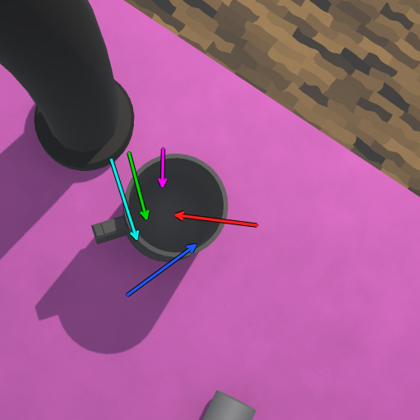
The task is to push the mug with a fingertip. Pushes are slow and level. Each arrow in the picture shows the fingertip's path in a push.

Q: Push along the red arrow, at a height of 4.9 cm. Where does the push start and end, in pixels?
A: From (256, 225) to (176, 215)

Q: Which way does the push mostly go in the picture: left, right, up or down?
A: left

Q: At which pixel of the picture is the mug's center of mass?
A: (164, 214)

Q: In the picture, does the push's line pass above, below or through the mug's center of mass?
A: Through it

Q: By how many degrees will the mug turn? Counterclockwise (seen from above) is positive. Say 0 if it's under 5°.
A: 0
